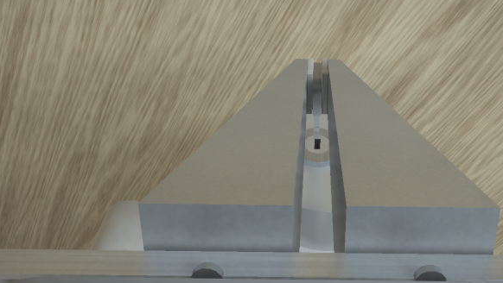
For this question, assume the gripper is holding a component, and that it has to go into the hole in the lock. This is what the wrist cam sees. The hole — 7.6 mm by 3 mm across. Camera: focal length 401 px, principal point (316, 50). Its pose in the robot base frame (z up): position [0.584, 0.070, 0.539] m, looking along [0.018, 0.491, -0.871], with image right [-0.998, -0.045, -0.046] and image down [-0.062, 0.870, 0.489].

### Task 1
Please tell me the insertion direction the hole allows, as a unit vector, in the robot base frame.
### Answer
[0.00, 1.00, 0.00]
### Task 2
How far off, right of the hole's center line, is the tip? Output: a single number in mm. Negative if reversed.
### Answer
-0.7
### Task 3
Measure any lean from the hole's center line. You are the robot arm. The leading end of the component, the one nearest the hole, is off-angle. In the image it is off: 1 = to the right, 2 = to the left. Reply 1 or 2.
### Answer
1
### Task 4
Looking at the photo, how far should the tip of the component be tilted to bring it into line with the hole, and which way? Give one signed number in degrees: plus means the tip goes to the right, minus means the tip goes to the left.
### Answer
-2°
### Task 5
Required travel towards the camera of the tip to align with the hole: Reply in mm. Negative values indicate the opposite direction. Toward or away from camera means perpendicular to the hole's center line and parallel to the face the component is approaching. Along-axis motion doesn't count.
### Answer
-2.5
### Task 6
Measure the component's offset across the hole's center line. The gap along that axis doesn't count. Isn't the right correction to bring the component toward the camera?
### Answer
No
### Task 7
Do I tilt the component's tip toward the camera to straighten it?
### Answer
Yes.
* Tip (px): (316, 137)
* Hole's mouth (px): (317, 144)
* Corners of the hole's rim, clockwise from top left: (314, 138), (320, 139), (320, 149), (314, 149)
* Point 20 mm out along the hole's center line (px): (319, 112)
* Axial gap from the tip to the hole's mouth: 6.6 mm
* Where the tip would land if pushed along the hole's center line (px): (315, 147)
